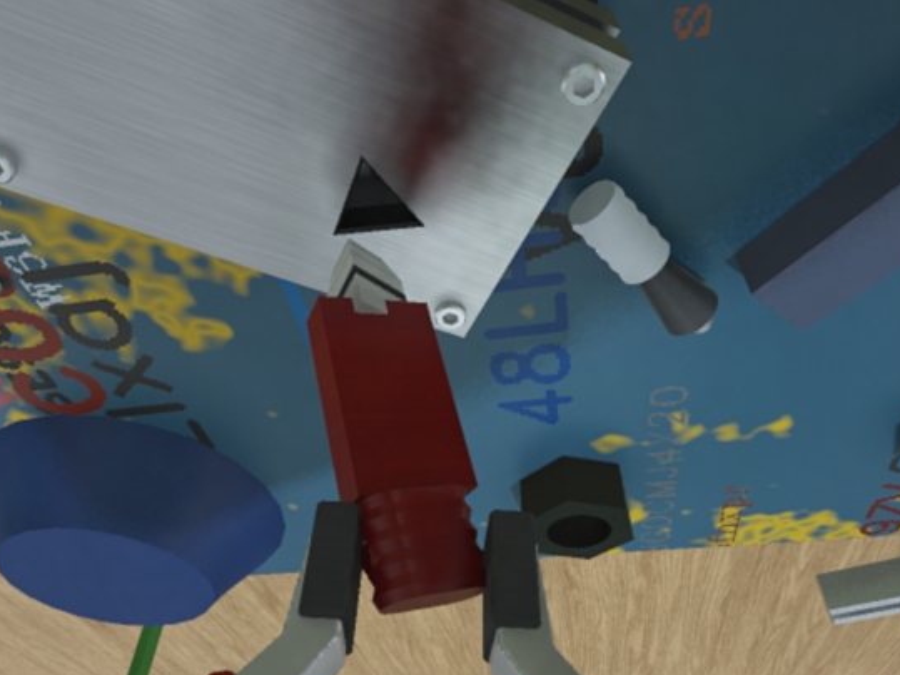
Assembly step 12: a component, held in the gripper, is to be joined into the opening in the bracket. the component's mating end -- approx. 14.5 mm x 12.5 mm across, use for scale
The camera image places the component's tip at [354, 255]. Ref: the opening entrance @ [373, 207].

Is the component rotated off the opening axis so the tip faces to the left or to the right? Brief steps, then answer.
Tip at [354, 255]
50 mm back along its center line: [415, 515]
If it were straight, that would be at [313, 483]
The difference has a component of 110.3 px to the right
At about 7.0 px/mm, that's 110.3 / 7.0 = 15.8 mm
Its tail end leans asin(15.8 / 50) = 18° that way, so its tip points to the left
Answer: left
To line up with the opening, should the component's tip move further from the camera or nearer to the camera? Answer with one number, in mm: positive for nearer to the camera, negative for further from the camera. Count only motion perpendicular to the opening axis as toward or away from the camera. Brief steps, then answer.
Tip at [354, 255], opening at [373, 207]
Gap along the axis ≈ 8.4 mm
Pushed straight in, it lands at [358, 228]
Its miss has a component of 23.6 px further from the camera
Scale that way ≈ 4.51 px/mm
Offset = 23.6 / 4.51 = 5.2 mm
Answer: +5.2
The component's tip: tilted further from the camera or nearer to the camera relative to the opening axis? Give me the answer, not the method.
nearer
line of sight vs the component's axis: 52°
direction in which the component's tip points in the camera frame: [-0.24, -0.88, 0.42]
